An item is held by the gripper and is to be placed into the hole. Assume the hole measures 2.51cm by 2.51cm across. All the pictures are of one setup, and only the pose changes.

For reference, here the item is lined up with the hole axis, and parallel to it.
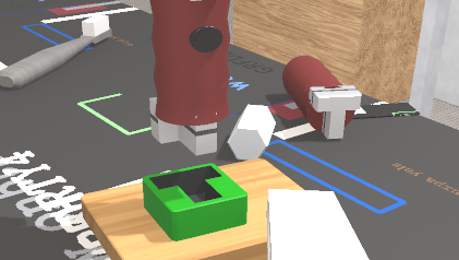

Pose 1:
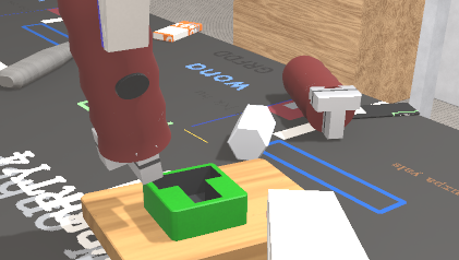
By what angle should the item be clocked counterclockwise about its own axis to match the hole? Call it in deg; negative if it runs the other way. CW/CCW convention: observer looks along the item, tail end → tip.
-1

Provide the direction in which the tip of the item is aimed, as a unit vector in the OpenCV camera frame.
[0.08, 0.68, 0.73]

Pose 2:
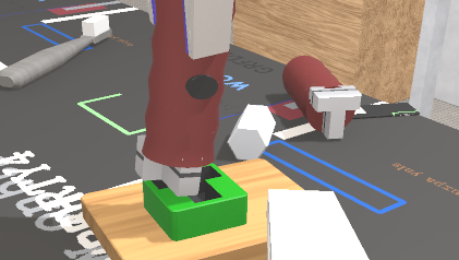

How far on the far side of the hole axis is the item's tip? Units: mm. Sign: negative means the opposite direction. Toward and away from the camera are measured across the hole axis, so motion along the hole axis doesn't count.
-3.2

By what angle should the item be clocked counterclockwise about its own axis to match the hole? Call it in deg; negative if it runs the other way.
0

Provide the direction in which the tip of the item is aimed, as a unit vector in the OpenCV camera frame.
[-0.15, 0.86, 0.49]

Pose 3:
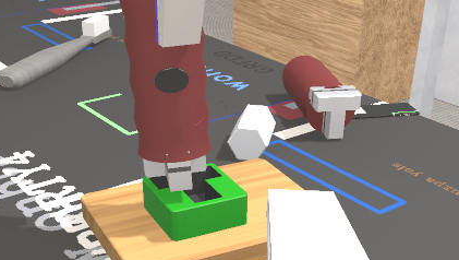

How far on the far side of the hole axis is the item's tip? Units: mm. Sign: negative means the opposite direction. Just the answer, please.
-2.4

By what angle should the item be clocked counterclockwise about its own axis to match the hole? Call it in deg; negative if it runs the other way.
16

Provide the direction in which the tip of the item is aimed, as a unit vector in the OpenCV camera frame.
[0.04, 0.85, 0.52]

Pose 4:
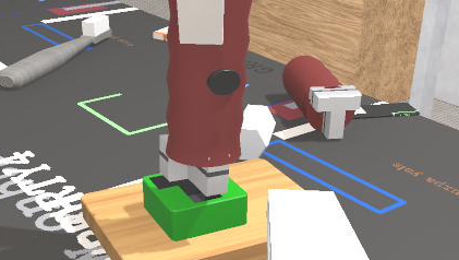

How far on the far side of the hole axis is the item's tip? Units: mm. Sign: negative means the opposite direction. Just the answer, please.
-11.6

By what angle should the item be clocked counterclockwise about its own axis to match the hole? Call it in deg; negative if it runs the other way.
-1

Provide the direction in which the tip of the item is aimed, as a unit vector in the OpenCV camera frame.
[-0.07, 0.84, 0.54]

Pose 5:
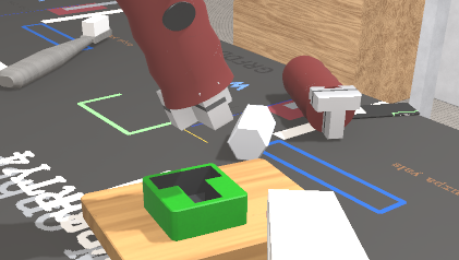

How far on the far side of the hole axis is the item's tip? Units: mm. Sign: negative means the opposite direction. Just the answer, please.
3.7

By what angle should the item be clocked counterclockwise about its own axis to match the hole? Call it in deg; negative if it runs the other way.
0

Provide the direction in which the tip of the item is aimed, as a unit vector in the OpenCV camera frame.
[0.35, 0.75, 0.56]

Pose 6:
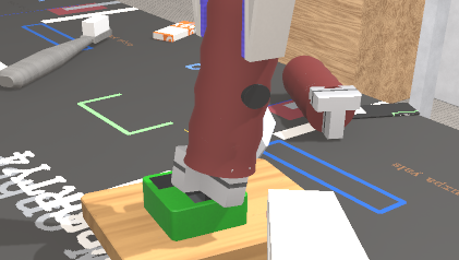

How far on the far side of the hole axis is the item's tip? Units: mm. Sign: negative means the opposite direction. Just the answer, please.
-10.4

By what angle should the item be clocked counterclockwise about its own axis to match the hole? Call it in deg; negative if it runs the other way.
-10

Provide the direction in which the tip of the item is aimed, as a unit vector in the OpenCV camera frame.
[-0.18, 0.87, 0.46]

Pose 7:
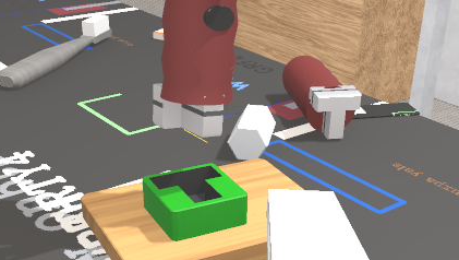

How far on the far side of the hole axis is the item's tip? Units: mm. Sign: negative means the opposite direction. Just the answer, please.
4.3

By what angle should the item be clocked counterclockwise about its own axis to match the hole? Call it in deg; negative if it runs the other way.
-6

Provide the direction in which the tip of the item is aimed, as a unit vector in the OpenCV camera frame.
[-0.07, 0.90, 0.42]
